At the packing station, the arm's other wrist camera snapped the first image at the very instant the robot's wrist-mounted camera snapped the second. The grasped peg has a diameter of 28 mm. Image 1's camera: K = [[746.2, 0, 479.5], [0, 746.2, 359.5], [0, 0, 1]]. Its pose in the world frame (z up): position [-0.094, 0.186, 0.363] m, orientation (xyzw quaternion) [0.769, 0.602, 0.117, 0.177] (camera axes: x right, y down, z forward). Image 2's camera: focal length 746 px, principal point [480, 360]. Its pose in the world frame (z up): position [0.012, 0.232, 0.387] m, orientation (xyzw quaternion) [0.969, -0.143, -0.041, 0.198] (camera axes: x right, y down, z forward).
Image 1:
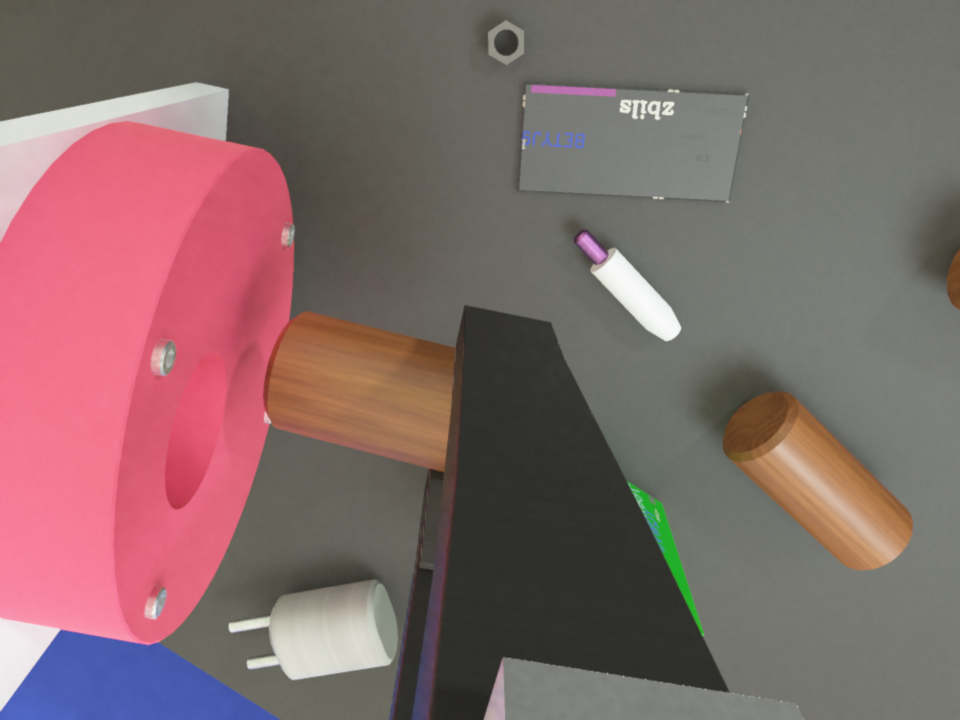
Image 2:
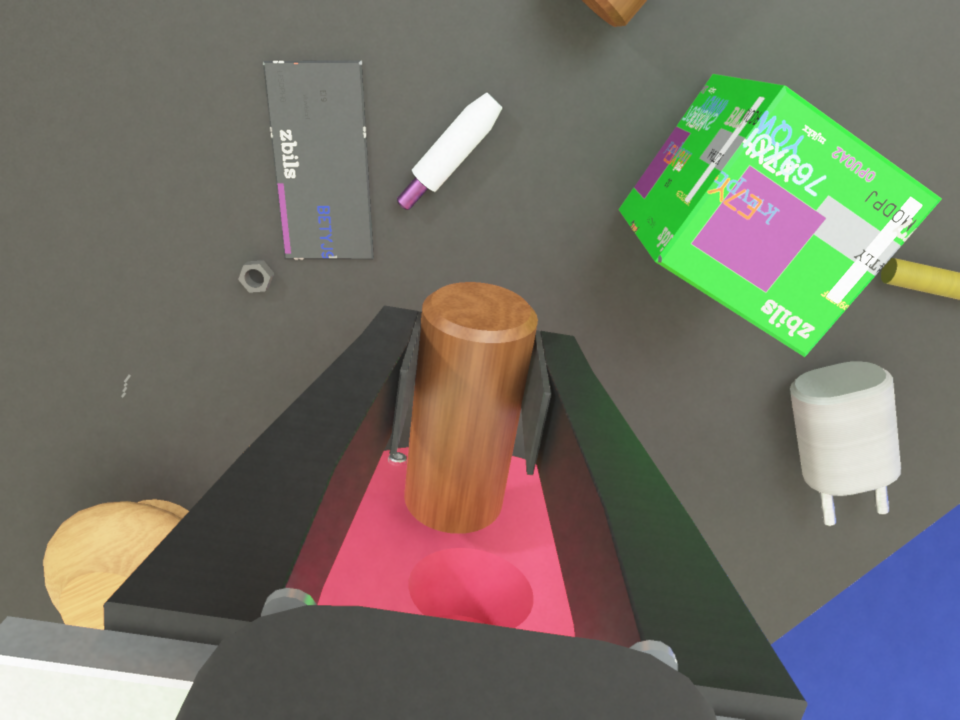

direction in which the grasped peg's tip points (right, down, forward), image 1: [-0.97, -0.24, 0.10]

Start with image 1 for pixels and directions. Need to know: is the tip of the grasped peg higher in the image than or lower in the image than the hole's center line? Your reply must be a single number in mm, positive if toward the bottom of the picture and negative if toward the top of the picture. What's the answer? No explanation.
-17
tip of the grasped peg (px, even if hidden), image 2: [452, 502]
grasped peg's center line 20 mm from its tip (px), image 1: [368, 388]

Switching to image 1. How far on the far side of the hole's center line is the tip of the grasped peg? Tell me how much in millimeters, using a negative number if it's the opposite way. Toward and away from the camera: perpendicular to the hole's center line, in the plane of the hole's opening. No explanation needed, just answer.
13
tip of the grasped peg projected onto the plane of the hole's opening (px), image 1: [232, 357]
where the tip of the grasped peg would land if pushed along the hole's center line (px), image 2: [446, 538]
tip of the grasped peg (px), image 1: [286, 367]

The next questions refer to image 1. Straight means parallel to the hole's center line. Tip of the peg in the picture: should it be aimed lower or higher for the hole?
lower
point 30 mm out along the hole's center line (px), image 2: [489, 494]
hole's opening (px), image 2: [471, 588]
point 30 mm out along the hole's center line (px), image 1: [338, 456]
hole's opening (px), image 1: [198, 429]

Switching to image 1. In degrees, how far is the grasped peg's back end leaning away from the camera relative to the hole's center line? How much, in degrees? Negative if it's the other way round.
-8

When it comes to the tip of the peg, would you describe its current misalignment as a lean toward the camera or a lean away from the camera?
Away
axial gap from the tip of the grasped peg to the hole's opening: 13 mm

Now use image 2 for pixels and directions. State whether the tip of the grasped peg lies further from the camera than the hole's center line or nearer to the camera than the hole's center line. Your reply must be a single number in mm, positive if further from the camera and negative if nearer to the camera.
20

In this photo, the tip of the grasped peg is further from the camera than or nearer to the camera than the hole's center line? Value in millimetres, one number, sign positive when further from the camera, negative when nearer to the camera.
20
